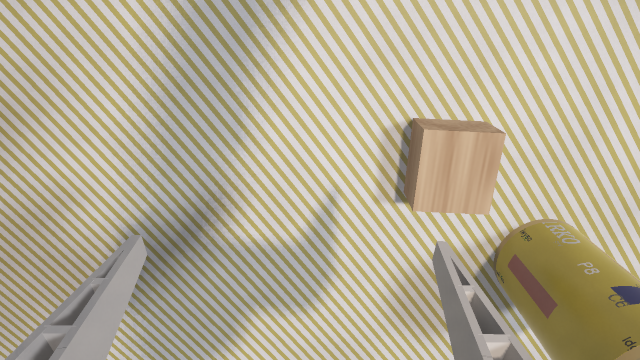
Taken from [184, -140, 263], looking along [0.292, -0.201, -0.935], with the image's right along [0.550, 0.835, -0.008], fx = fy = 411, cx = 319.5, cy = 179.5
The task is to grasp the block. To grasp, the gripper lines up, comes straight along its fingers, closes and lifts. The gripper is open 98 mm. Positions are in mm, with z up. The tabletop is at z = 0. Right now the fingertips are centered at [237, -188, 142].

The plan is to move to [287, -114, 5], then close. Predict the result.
It's held firmly, and lifts cleanly.
